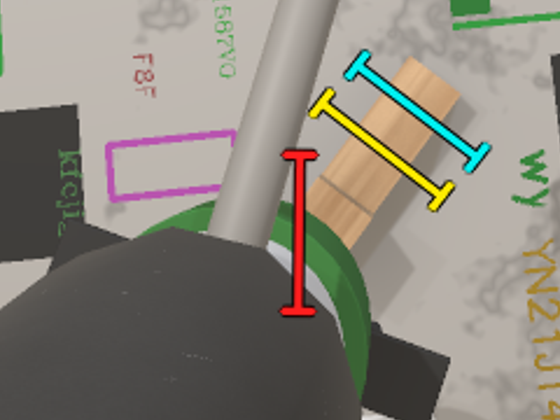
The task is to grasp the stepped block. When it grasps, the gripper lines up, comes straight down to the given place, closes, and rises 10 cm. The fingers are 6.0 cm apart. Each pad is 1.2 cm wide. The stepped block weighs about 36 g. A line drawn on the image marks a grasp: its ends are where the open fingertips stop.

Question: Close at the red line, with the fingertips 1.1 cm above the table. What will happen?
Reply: It slips out as the fingers close.
